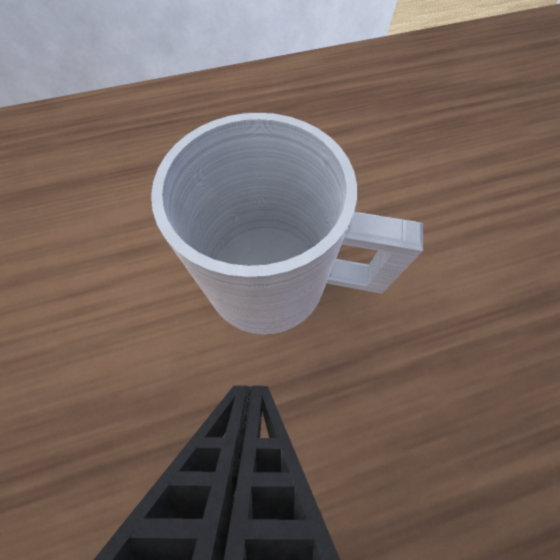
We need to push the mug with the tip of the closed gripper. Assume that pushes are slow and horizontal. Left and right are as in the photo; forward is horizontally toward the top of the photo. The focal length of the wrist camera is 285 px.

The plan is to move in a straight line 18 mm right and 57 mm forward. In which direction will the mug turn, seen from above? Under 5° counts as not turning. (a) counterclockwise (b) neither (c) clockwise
a
